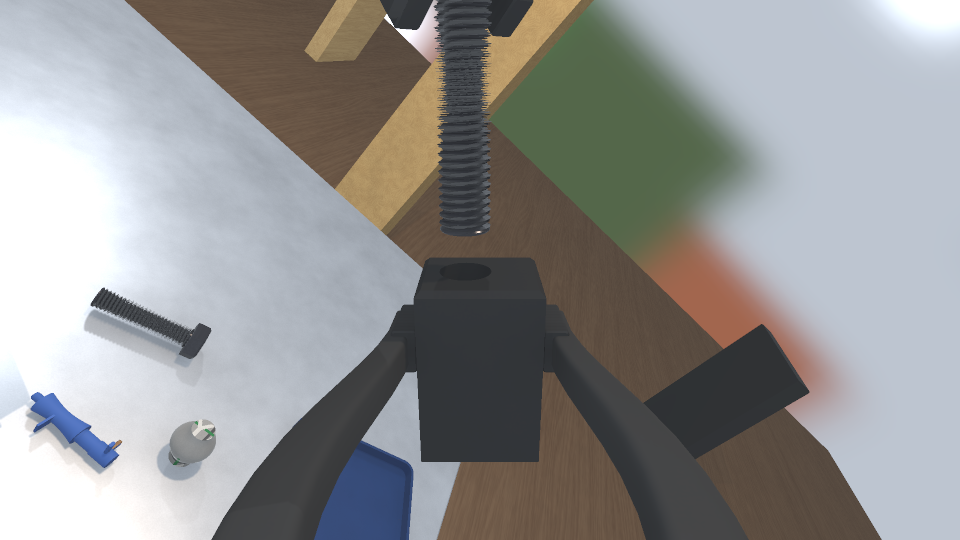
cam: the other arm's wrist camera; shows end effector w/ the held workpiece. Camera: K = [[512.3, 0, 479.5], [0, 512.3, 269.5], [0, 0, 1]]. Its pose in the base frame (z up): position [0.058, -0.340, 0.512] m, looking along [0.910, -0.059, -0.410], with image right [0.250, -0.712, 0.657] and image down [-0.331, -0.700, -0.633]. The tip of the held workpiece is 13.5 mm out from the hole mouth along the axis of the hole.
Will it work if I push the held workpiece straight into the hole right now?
Yes. It's lined up and straight, so slide it straight in.
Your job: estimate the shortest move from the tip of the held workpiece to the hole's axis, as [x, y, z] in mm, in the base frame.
[0.0, 0.0, 0.0]
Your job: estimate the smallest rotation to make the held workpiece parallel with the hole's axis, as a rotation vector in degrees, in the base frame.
[0, 0, 0]
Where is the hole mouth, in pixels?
(465, 271)
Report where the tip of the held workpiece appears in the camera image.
(465, 230)
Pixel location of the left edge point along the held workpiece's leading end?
(441, 230)
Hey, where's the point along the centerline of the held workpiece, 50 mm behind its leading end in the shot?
(463, 54)
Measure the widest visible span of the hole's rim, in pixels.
52 px
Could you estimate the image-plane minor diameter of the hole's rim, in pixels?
18 px
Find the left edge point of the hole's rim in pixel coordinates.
(439, 271)
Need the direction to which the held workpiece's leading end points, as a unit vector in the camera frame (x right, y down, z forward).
[0.00, 0.94, 0.34]
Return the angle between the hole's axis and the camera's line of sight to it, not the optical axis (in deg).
70°
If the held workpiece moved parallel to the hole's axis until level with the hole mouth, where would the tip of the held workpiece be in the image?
(465, 271)
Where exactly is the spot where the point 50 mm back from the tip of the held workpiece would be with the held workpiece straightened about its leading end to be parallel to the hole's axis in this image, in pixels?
(463, 54)
